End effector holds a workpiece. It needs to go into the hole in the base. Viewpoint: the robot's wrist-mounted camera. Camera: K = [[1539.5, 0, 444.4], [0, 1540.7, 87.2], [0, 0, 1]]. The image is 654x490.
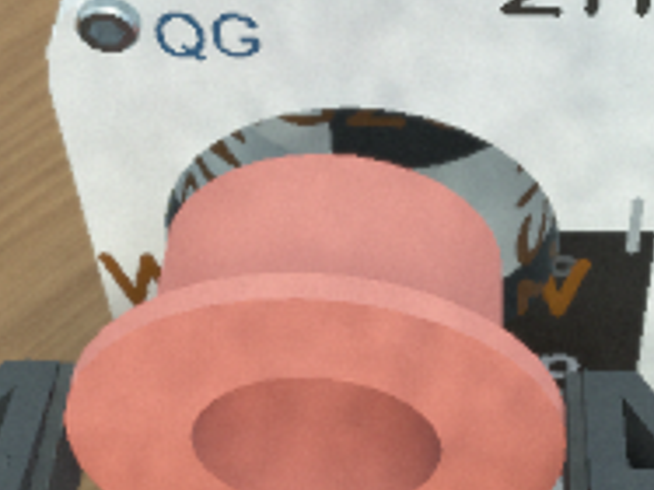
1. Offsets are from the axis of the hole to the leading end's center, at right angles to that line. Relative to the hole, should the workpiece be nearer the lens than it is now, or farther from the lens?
Farther
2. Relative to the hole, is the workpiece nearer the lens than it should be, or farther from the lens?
Nearer
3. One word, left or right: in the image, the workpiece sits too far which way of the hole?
left
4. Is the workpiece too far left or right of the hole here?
left
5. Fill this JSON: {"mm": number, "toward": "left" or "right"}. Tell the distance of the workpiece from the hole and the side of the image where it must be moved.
{"mm": 2.0, "toward": "right"}
